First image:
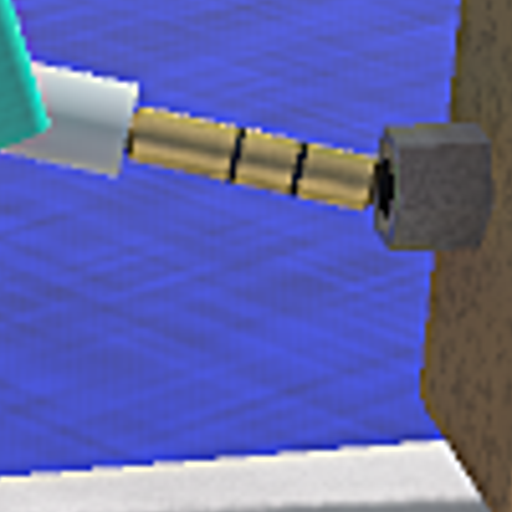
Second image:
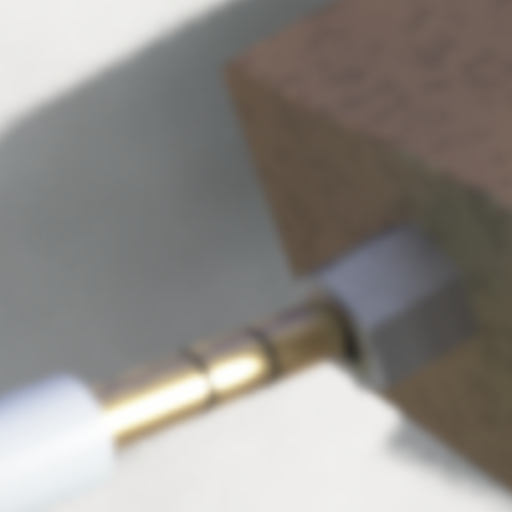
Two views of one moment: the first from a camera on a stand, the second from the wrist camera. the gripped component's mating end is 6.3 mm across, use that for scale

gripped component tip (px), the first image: (377, 186)
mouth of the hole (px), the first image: (386, 188)
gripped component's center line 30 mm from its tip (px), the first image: (128, 131)
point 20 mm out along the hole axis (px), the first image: (219, 193)
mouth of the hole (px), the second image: (339, 333)
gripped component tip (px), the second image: (328, 328)
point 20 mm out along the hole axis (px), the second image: (169, 434)
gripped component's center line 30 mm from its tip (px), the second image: (78, 430)
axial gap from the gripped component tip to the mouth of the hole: 0.8 mm
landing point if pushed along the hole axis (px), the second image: (335, 323)
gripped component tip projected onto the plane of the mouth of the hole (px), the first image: (384, 185)
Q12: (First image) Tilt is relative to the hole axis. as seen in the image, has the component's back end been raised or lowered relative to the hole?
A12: it's been raised.
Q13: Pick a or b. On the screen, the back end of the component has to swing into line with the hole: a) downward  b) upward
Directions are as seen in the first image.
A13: a
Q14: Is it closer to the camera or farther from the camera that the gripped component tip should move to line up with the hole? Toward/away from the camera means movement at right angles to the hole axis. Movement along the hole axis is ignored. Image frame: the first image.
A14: closer
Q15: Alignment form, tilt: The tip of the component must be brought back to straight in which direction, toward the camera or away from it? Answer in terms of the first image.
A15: The tip must be brought back 12° away from the camera.
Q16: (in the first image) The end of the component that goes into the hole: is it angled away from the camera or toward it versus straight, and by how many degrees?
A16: Toward the camera, 12°
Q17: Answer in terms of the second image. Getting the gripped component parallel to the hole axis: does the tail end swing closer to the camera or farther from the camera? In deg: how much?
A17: farther, 17 degrees
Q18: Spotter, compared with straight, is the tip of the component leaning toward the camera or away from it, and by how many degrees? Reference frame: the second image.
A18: Away from the camera, 17°
